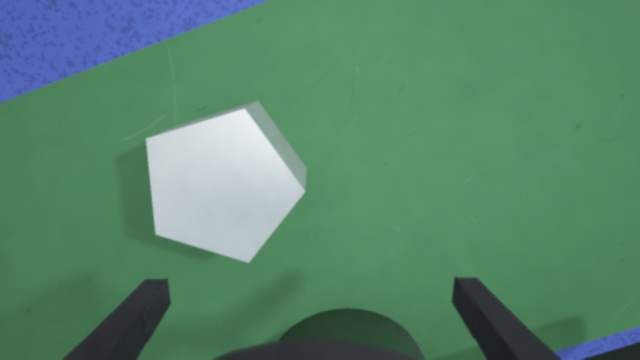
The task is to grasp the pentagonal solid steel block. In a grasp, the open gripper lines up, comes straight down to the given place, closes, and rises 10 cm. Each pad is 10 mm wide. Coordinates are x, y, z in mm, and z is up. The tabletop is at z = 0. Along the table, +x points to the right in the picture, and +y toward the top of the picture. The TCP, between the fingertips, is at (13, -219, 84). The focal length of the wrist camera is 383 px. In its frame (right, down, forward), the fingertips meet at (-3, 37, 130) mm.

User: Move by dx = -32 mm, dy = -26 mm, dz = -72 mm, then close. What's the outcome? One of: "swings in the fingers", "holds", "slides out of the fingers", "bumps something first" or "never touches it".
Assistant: never touches it

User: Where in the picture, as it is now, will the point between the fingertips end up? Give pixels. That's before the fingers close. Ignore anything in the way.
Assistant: (252, 258)

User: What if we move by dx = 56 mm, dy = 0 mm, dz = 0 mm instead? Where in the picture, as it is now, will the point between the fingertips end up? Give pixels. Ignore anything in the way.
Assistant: (475, 287)

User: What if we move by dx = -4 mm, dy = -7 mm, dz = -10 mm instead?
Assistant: (300, 291)
